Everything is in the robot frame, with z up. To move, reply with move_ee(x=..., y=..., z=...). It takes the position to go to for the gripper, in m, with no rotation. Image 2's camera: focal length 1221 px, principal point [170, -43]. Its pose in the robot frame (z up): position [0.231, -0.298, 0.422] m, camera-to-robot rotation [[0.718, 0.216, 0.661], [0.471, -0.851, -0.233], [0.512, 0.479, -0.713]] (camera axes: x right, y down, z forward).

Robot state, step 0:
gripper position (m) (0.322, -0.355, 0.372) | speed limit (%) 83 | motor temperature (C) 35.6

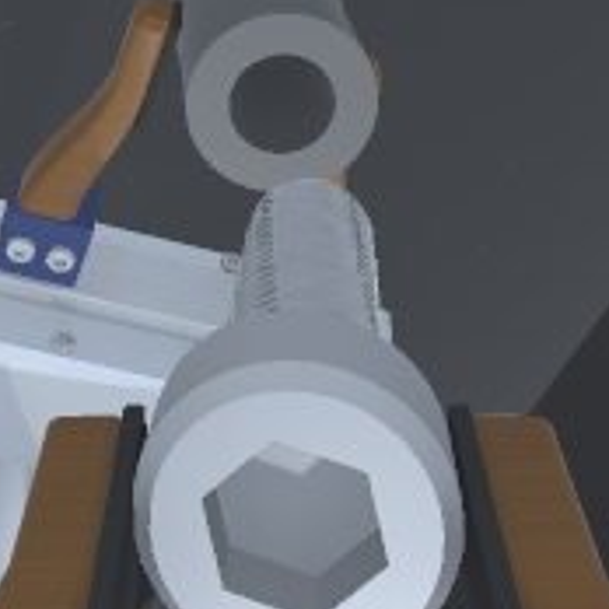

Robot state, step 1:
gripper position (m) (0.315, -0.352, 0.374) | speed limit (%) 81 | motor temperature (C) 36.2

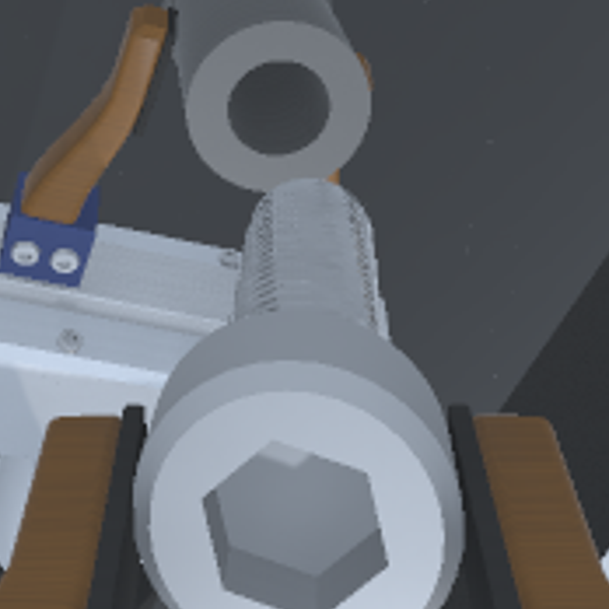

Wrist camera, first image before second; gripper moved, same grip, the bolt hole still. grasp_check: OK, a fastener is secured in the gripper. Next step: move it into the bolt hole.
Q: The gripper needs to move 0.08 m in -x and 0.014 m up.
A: move_ee(x=0.235, y=-0.352, z=0.388)
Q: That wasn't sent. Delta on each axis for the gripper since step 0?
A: (-0.007, 0.003, 0.002)
